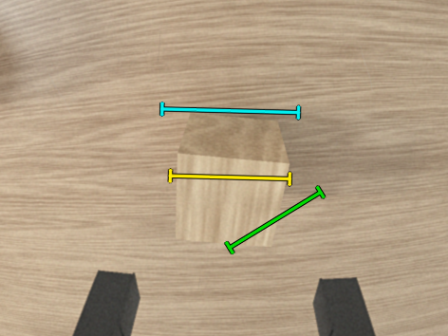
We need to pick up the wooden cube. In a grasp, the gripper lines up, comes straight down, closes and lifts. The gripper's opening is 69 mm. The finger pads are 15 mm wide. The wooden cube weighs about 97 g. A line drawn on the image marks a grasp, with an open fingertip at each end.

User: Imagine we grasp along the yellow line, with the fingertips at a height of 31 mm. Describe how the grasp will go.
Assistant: It's held firmly, and lifts cleanly.
